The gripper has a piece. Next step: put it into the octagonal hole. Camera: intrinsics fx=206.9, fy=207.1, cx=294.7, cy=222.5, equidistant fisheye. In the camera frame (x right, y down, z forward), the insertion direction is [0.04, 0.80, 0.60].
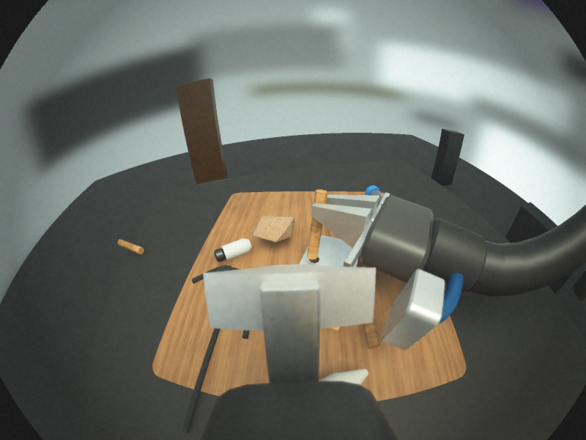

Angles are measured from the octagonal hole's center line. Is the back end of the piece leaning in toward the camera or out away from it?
away

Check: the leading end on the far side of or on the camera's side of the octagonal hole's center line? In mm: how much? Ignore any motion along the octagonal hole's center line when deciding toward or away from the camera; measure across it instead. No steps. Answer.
camera's side, 2 mm

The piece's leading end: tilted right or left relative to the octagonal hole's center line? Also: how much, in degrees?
left, 6 degrees

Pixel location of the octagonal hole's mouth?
(314, 259)

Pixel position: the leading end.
(312, 256)

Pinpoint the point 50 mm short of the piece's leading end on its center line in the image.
(317, 218)

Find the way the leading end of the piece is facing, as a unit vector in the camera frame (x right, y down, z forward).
[-0.09, 0.90, 0.42]

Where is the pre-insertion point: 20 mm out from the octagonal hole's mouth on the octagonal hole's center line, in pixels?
(314, 247)

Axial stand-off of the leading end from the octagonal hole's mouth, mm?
7 mm

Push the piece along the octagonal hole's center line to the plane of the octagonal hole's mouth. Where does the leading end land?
(311, 260)

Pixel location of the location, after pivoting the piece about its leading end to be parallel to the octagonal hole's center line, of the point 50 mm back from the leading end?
(312, 223)
